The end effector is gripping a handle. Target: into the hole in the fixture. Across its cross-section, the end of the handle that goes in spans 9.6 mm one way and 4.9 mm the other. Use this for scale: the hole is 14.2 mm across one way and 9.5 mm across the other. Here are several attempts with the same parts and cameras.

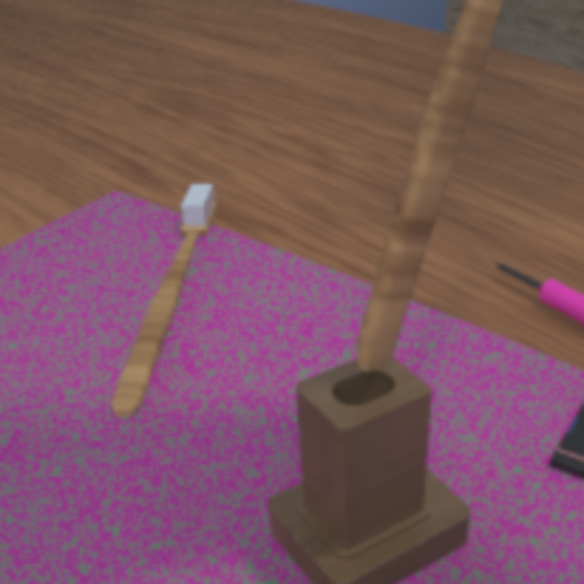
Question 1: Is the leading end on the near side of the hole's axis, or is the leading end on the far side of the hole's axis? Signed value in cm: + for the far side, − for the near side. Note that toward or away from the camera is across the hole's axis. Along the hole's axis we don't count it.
0.11

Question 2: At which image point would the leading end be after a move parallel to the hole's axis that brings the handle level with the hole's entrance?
(369, 384)

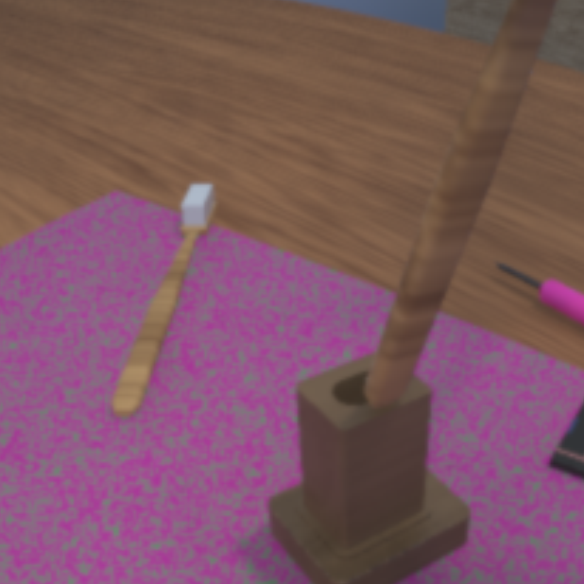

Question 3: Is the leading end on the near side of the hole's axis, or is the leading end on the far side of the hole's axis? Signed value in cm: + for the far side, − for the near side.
-0.52

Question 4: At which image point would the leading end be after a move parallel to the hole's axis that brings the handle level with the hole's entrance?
(381, 403)

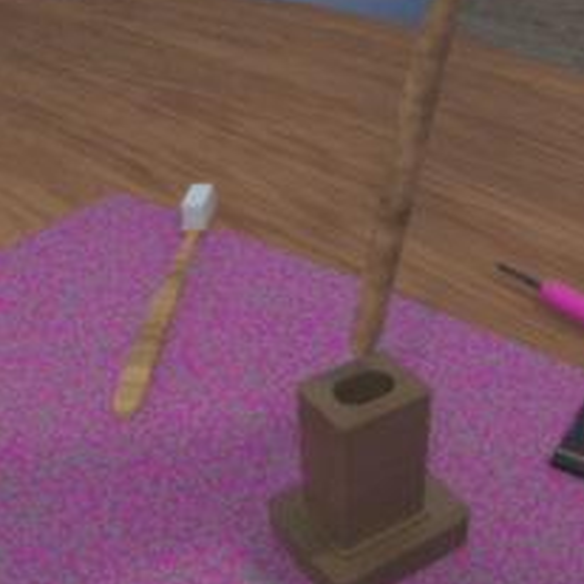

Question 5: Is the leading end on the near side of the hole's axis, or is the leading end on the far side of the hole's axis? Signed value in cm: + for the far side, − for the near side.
0.52

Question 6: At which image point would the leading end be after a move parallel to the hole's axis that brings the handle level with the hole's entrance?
(362, 372)

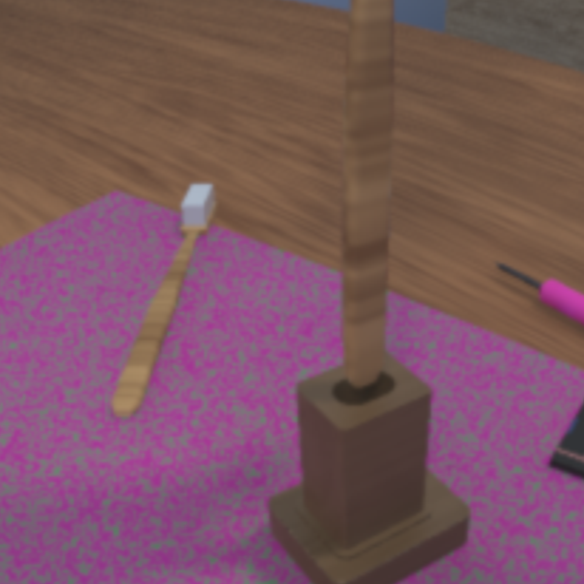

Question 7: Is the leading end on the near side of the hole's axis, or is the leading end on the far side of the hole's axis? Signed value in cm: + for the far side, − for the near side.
0.00

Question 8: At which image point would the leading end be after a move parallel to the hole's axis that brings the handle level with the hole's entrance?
(363, 387)

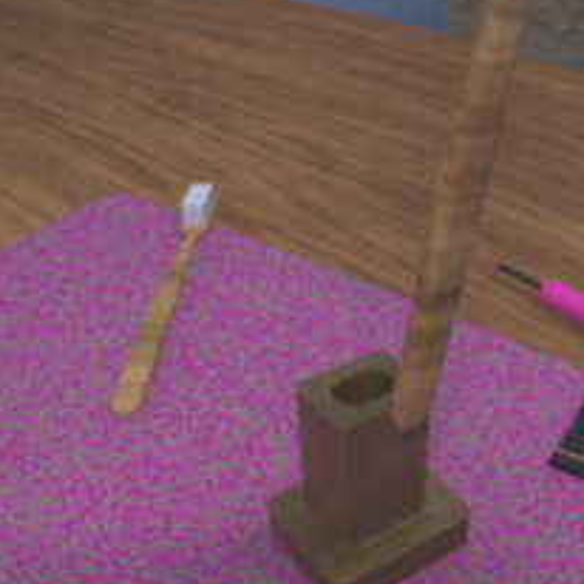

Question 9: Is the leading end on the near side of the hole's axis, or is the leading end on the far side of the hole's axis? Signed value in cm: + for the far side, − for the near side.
-1.17

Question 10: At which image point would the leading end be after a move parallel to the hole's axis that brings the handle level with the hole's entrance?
(408, 424)

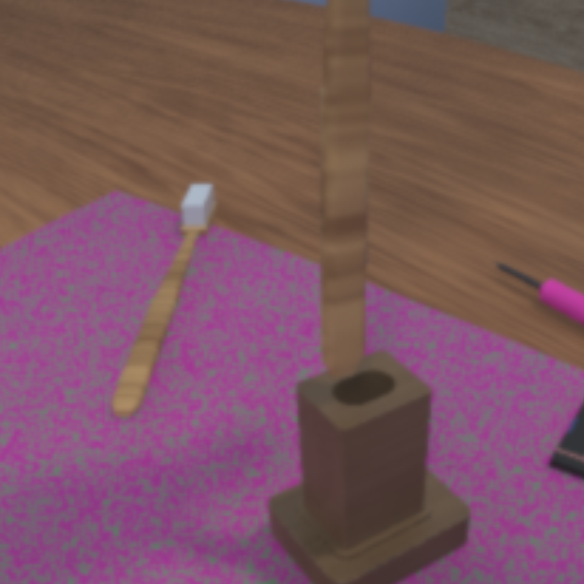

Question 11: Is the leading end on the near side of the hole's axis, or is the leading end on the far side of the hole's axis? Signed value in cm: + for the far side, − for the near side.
-0.27

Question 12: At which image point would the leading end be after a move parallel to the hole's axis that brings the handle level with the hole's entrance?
(343, 395)

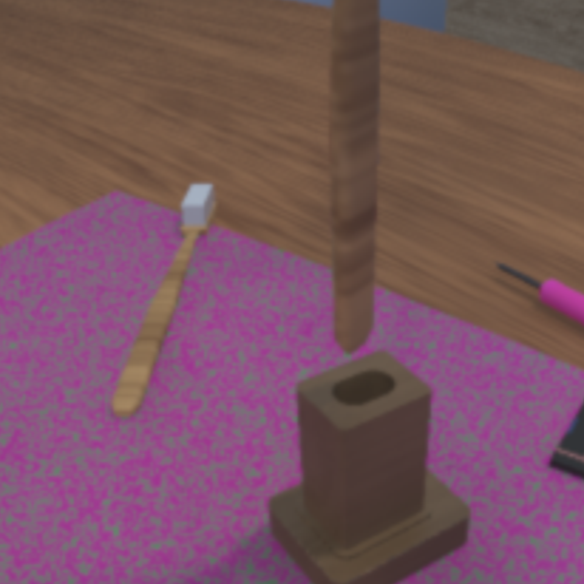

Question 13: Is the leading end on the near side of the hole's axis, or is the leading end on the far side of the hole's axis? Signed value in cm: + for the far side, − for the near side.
-0.04

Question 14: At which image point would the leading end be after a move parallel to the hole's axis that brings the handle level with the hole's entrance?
(354, 388)

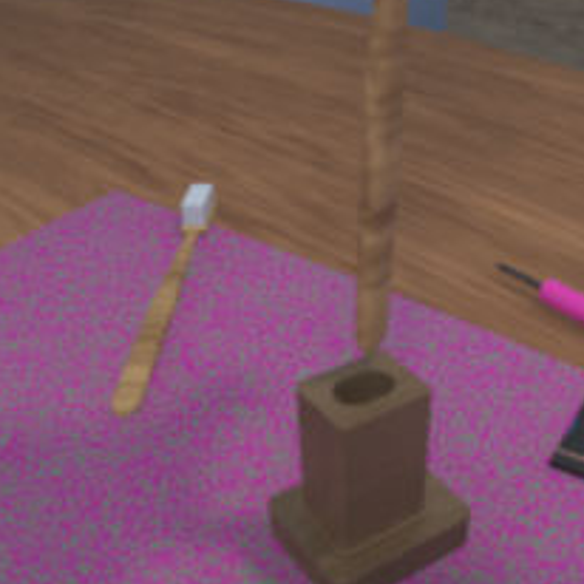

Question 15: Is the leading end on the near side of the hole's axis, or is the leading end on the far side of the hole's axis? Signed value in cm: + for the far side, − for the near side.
0.72

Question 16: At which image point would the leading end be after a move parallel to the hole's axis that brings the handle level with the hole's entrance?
(370, 367)
